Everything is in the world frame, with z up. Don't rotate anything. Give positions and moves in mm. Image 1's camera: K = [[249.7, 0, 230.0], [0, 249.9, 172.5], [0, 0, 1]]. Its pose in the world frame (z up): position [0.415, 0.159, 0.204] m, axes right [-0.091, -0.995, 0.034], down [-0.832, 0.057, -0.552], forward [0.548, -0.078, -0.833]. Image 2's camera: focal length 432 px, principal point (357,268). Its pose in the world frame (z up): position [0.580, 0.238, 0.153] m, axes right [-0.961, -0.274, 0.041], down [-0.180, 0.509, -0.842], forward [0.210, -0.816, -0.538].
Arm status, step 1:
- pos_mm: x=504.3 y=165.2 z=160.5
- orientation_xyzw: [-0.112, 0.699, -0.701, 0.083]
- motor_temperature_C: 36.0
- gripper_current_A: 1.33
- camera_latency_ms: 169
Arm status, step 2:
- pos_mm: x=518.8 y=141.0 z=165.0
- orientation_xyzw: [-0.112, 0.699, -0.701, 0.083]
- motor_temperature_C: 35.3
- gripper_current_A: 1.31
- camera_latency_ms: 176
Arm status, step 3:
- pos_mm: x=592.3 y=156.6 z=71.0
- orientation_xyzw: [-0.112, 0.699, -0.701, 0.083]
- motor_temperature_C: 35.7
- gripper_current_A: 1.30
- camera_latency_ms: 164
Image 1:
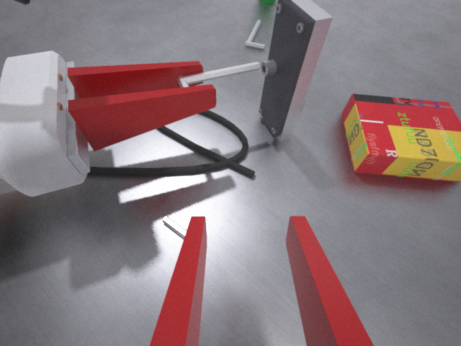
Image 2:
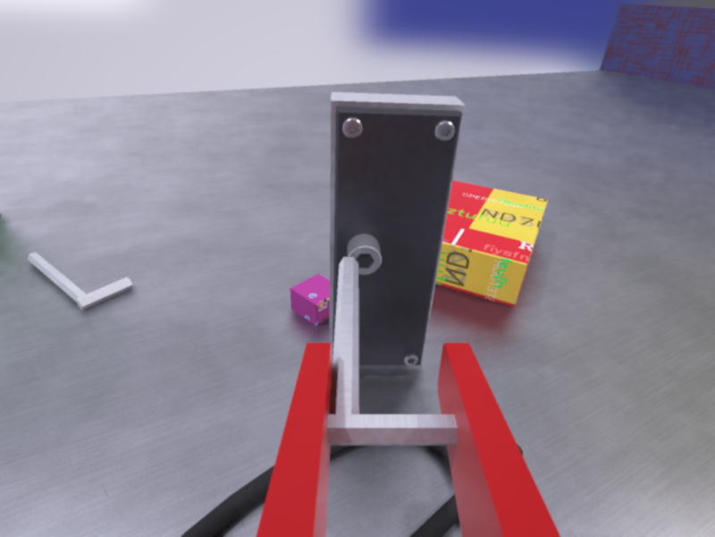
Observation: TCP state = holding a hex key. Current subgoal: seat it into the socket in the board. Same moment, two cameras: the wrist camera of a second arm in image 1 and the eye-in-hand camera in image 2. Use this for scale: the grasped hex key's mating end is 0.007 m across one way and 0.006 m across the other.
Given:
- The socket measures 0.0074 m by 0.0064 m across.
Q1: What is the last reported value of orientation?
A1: [-0.112, 0.699, -0.701, 0.083]
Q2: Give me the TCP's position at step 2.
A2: x=518.8 y=141.0 z=165.0
